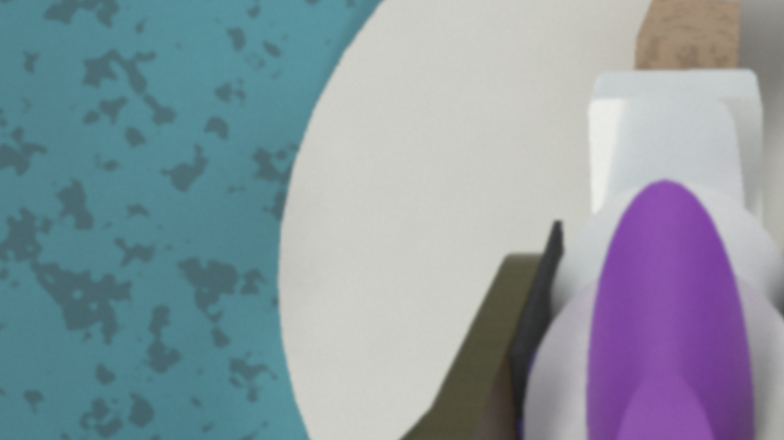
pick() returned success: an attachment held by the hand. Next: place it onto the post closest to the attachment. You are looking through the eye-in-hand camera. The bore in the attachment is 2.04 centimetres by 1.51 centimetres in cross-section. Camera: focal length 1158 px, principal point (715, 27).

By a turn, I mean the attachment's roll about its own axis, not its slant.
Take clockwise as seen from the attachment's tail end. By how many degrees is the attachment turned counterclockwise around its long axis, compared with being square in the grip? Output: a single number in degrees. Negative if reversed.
0
